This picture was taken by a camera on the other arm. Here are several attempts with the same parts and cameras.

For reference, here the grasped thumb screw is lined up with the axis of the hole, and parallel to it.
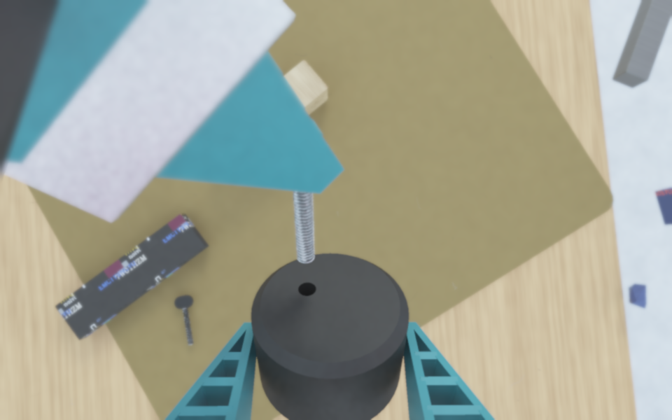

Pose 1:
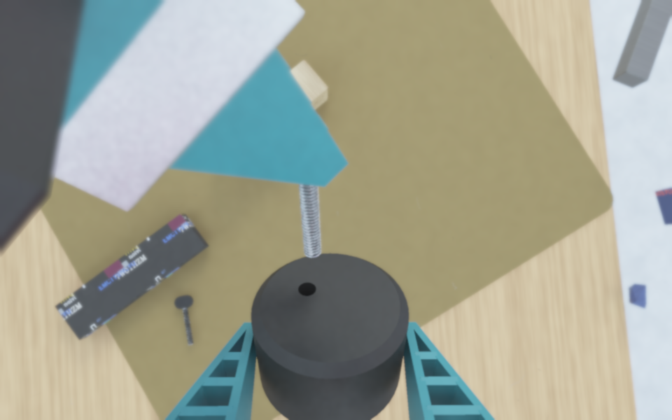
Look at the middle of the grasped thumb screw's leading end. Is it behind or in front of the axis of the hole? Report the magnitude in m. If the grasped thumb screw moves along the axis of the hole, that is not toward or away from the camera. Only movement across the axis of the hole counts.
0.0021 m behind
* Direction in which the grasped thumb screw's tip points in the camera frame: [0.02, 0.79, 0.61]

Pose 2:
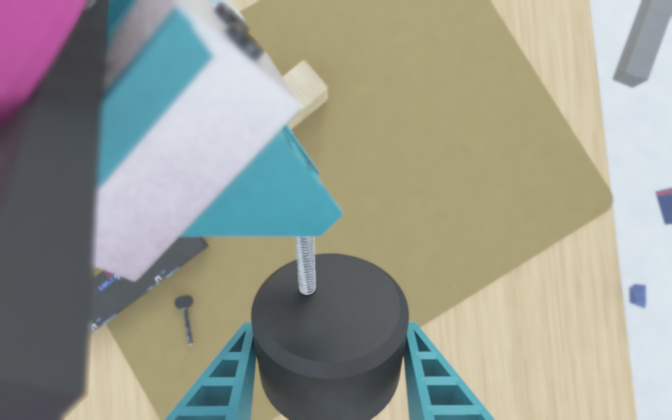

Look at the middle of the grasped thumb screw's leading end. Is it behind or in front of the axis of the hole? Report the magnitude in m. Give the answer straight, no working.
0.0000 m
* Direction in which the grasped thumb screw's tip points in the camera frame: [-0.01, 0.78, 0.62]
